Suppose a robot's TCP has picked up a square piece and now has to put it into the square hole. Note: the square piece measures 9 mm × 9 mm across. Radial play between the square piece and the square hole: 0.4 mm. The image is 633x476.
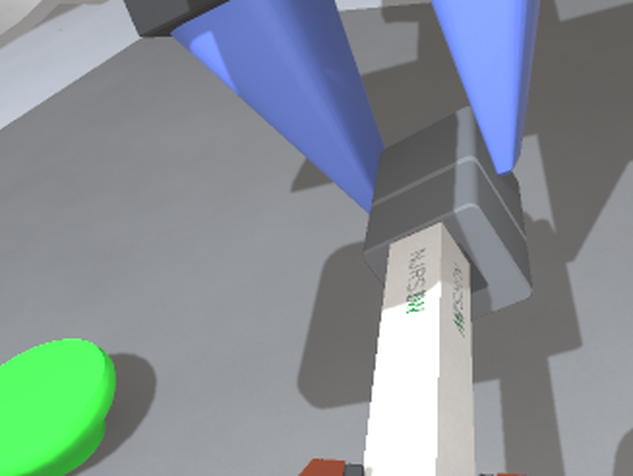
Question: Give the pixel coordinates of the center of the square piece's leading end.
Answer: (429, 253)
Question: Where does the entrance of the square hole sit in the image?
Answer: (447, 276)
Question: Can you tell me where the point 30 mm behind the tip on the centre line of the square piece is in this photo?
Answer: (423, 401)
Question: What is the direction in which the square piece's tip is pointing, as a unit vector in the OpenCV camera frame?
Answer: [0.10, -0.59, 0.80]
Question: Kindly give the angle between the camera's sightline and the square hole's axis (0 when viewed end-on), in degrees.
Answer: 39°
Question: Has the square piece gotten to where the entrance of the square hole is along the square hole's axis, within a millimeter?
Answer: yes
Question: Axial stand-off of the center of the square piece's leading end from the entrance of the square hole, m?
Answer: 0.0002 m
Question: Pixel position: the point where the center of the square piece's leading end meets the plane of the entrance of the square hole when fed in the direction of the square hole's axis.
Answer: (429, 252)
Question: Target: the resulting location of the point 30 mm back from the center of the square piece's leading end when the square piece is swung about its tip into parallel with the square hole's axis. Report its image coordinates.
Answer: (421, 400)
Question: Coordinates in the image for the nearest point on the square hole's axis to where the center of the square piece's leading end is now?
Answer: (447, 276)
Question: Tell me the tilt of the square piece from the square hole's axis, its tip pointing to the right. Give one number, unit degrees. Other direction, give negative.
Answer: 0
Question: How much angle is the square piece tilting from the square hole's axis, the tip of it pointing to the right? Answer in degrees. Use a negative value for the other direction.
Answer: 0
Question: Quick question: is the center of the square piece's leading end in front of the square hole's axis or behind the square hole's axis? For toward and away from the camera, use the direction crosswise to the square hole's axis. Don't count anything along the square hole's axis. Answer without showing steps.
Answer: in front
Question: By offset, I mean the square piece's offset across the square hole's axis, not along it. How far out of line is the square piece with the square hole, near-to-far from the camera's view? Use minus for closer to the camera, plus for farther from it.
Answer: -4.6 mm
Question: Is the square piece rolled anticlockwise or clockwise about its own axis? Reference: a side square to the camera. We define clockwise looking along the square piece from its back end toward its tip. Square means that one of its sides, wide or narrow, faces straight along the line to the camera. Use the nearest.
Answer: anticlockwise
